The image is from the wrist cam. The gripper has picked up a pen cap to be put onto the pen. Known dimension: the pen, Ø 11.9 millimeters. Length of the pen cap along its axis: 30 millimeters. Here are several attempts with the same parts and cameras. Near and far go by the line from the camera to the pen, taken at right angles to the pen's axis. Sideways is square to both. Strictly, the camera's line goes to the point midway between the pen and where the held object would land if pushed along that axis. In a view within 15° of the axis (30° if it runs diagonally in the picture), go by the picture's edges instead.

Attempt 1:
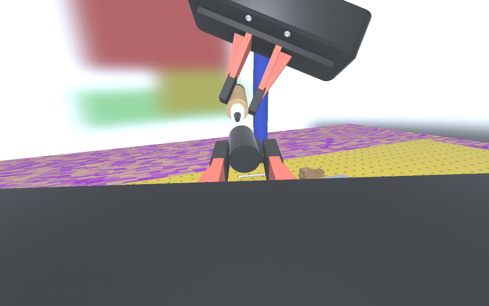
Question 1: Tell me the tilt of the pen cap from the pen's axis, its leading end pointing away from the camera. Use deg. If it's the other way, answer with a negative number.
0
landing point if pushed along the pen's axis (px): (240, 125)
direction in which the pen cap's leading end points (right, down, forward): [-0.07, -0.45, 0.89]
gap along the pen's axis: 2.2 cm

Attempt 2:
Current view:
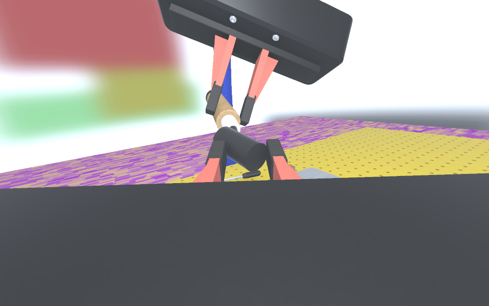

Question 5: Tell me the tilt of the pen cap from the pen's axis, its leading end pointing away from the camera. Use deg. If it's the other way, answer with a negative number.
-11
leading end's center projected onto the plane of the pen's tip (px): (222, 136)
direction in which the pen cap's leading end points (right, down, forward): [-0.64, -0.37, 0.67]
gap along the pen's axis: 0.4 cm

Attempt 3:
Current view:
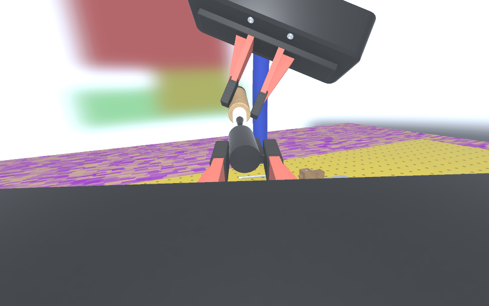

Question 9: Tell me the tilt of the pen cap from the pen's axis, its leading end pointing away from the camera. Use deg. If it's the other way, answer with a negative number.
0
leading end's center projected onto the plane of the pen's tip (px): (240, 127)
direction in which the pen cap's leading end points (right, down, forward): [-0.09, -0.46, 0.89]
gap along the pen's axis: 1.7 cm

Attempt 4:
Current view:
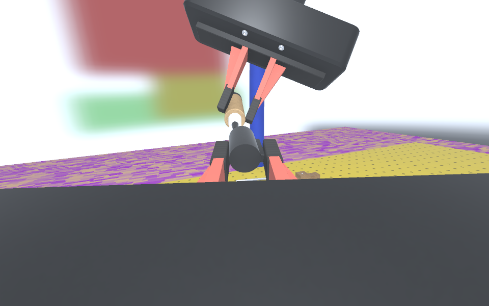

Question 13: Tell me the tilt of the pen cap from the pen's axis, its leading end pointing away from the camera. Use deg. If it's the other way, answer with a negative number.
1
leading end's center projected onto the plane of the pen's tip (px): (240, 125)
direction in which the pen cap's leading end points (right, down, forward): [-0.07, -0.43, 0.90]
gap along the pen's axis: 2.7 cm

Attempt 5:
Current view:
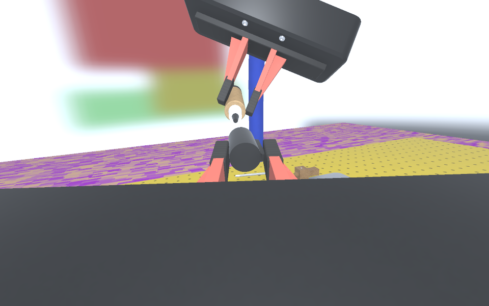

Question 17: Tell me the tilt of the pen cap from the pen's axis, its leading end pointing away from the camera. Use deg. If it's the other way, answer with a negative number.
4
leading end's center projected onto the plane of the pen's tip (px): (239, 124)
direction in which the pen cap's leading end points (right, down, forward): [-0.09, -0.38, 0.92]

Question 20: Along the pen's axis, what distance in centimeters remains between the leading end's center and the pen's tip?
Unclear from this far: probably 2 to 3.7 cm. A closer look would help.

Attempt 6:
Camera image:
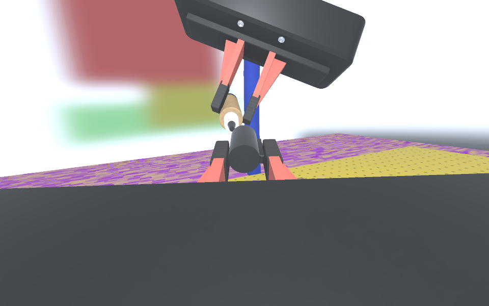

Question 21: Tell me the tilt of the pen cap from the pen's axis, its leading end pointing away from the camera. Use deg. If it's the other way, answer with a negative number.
-3
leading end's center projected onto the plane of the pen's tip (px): (242, 133)
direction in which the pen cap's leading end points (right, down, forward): [-0.01, -0.45, 0.89]
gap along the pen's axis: 0.8 cm

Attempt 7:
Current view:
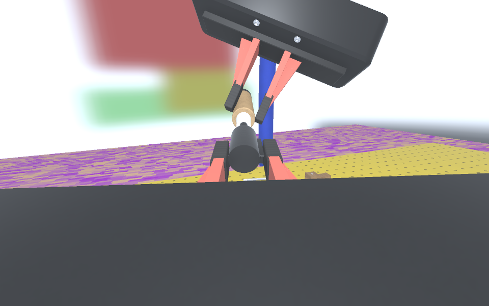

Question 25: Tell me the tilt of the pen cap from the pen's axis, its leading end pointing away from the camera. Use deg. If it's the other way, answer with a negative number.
0
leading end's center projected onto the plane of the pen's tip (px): (243, 130)
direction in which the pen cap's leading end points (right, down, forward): [-0.01, -0.45, 0.89]
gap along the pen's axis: 1.1 cm

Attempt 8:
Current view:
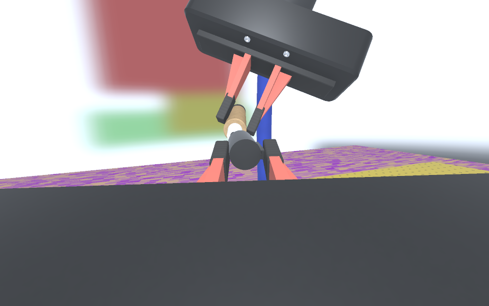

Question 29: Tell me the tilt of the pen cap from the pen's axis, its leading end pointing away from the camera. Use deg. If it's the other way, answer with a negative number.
7
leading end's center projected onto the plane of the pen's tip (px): (240, 139)
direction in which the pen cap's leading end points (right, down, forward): [-0.10, -0.26, 0.96]
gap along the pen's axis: 0.7 cm
